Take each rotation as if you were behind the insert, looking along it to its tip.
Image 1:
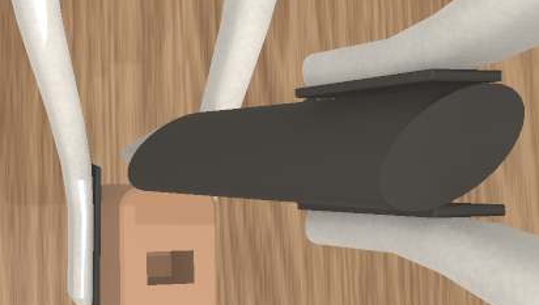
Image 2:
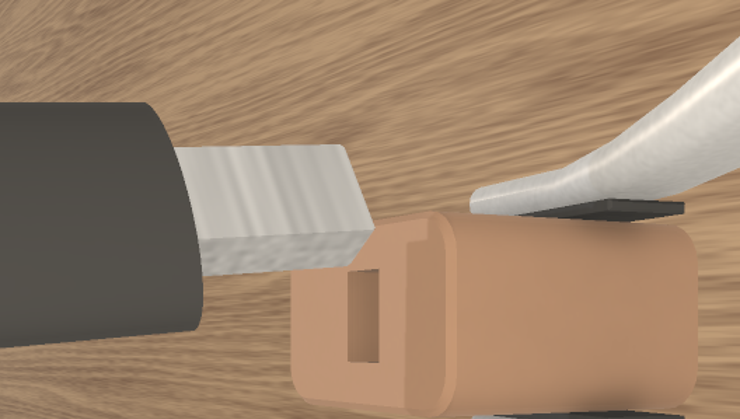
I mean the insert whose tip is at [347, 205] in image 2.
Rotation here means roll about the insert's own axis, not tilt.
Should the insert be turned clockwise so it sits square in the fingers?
Yes
